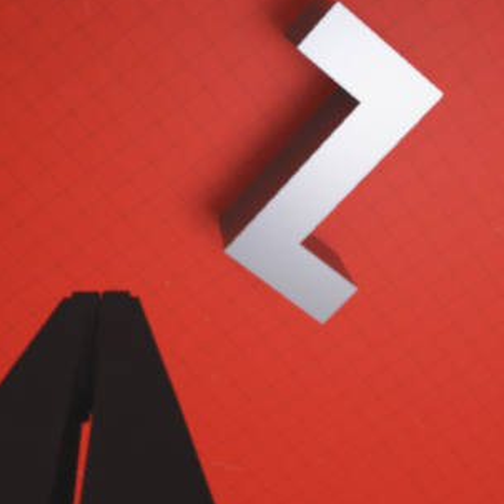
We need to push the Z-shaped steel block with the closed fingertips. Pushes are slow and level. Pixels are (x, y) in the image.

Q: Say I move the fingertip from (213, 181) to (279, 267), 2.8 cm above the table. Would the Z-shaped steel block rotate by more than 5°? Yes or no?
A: Yes

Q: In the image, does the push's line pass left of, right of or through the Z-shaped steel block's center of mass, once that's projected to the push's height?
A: Left of it

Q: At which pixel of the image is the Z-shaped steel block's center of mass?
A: (320, 162)

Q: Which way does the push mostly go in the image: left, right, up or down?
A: down
